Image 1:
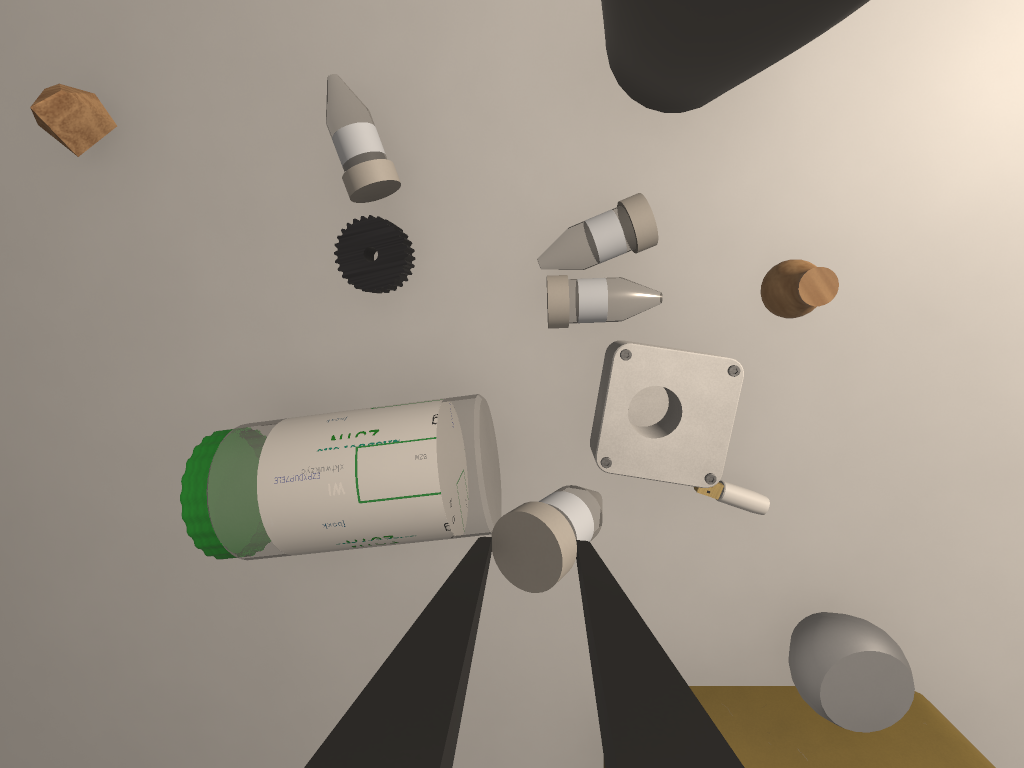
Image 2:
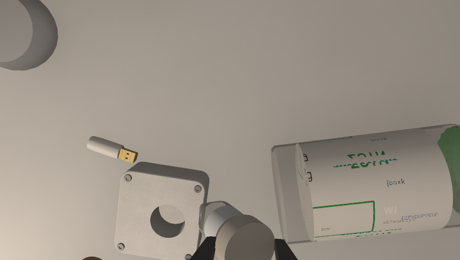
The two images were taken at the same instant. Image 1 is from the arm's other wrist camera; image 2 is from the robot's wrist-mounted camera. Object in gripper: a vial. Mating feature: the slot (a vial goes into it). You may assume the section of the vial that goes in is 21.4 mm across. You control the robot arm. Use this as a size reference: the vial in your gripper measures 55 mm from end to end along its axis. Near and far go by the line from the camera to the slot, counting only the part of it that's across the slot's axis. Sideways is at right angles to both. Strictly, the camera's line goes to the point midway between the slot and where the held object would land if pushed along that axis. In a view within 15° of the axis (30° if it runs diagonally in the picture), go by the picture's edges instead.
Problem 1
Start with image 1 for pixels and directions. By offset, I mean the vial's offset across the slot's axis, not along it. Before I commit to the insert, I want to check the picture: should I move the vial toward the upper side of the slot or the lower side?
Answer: Move it toward the upper side in the picture.
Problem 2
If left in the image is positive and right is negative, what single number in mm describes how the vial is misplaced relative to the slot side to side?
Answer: +32 mm
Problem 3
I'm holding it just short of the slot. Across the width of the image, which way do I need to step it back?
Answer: To the right.
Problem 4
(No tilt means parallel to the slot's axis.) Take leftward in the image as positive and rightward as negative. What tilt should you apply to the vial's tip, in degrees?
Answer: 30°
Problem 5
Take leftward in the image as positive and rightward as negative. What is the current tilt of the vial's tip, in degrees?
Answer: -30°
